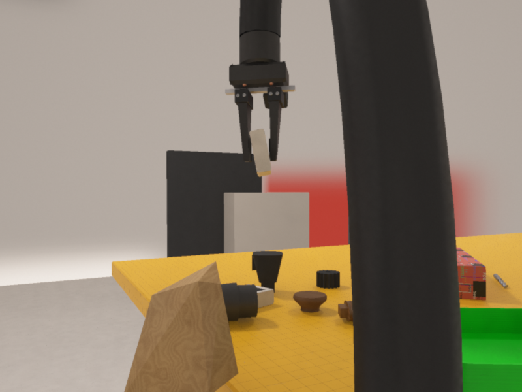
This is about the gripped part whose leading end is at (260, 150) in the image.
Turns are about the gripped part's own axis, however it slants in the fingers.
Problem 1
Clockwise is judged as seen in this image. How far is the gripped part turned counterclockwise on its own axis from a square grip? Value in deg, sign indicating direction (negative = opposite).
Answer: 11
